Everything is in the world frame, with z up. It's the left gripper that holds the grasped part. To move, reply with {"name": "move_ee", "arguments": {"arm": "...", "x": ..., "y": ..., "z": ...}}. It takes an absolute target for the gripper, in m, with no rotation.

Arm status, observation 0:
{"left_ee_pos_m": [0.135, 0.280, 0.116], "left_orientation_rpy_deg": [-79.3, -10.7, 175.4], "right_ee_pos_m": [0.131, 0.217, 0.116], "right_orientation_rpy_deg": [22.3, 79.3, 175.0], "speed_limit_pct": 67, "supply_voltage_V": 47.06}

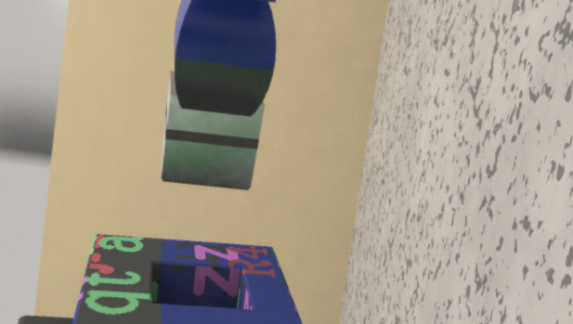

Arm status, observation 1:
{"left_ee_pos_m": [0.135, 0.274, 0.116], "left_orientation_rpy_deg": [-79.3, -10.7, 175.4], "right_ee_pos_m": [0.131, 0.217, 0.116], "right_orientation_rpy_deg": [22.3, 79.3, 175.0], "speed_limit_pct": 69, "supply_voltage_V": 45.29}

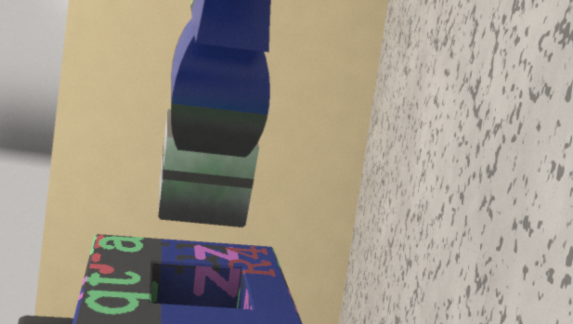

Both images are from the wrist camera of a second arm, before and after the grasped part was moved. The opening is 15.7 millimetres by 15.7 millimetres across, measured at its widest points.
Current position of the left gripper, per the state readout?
[0.135, 0.274, 0.116]
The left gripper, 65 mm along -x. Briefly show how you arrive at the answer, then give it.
Now at [0.135, 0.274, 0.116]
Move by [-0.065, 0.000, 0.000]
x: 0.135 - 0.065 = 0.070
y: 0.274 + 0.000 = 0.274
z: 0.116 + 0.000 = 0.116
=> {"name": "move_ee", "arguments": {"arm": "left", "x": 0.070, "y": 0.274, "z": 0.116}}
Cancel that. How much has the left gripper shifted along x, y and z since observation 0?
[0.000, -0.006, 0.000]
